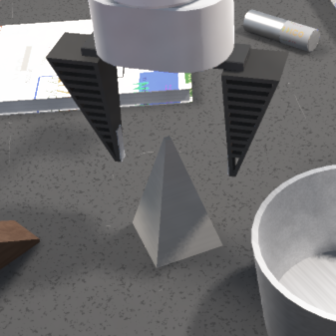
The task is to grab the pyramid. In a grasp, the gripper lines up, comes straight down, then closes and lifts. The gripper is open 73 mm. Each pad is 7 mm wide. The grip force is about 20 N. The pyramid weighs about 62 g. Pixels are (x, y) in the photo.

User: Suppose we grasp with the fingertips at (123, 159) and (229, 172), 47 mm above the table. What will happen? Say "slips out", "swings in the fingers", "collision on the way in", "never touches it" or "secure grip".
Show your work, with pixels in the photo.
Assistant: Way in: clear.
The fingers overlap it by 7 mm from their tips.
They meet a corner or a slope.
That's too steep for friction to hold.
Answer: slips out
